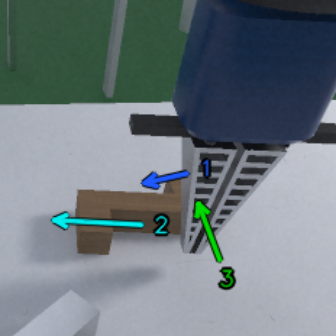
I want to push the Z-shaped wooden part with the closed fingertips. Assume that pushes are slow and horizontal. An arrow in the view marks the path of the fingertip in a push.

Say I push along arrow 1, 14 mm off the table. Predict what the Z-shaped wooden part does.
It slides along with almost no turn.
